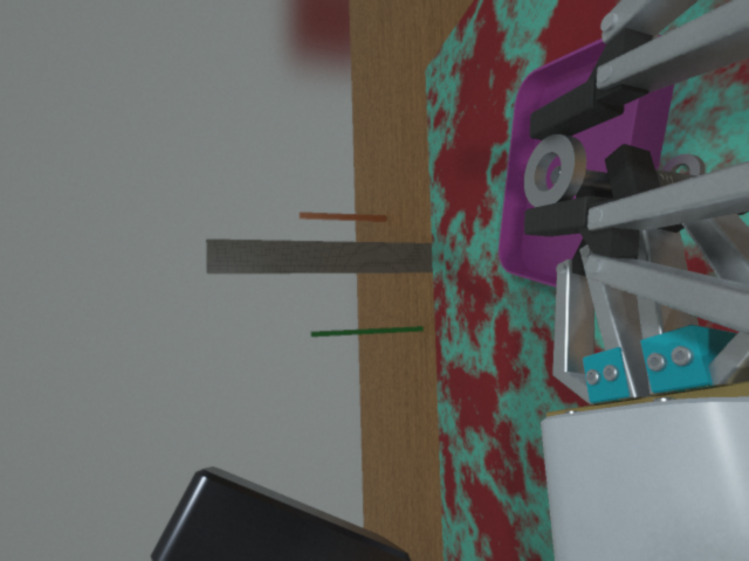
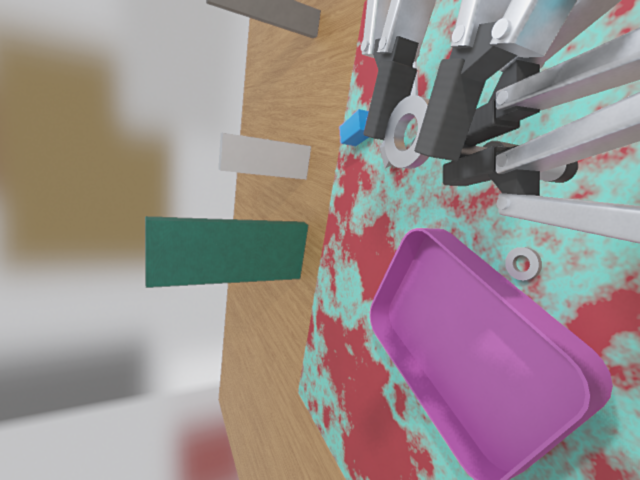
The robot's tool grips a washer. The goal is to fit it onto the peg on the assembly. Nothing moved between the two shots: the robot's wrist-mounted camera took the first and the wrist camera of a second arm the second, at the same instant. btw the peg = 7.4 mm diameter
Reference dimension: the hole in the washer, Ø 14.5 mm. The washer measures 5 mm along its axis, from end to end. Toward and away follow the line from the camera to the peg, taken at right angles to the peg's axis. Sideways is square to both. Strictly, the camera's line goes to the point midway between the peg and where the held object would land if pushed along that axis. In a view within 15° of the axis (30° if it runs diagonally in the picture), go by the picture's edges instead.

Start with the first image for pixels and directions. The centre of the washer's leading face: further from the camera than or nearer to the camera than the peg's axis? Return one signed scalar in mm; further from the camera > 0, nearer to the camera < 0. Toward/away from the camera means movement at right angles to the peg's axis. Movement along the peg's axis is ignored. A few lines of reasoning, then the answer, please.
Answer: The first image: leading end at [559, 173], peg at [555, 175]
The second image: leading end at [415, 134], peg at [415, 144]
Let g be the gap along the axis, d the offset away from the first image's camera, and s the offset downward in the first image
s ≈ -0.7 mm
In the first image it looks -1.1 mm out along the axis: 0.78 g + 0.62 d = -1.1
In the second image it looks -3.8 mm across the axis (down is positive): 0.93 d + 0.38 s = -3.8
Solving: g = 1.6 mm, d = -3.8 mm
Answer: -3.8

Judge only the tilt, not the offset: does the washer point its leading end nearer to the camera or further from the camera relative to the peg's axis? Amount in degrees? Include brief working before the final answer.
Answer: Leading end at [559, 173]
10 mm back along its center line: [536, 170]
If it were straight, that would be at [536, 170]
The difference has a component of 0.1 px nearer to the camera
At about 1.67 px/mm, that's 0.1 / 1.67 = 0.1 mm
Its back end leans asin(0.1 / 10) = 1° that way, so its leading end points further from the camera
Answer: 1° further

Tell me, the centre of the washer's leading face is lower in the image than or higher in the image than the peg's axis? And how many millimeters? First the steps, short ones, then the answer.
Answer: Leading end at [559, 173], peg at [555, 175]
Gap along the axis ≈ 1.5 mm
Pushed straight on, it lands at [562, 174]
Its miss has a component of 2.0 px toward the top of the picture
Scale that way ≈ 2.75 px/mm
Offset = 2.0 / 2.75 = 0.7 mm
Answer: 0.7 mm higher
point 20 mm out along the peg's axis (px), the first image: [511, 169]
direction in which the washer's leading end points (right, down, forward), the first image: [0.96, 0.03, 0.28]
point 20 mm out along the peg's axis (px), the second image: [374, 137]
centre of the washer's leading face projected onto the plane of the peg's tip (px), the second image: [418, 135]
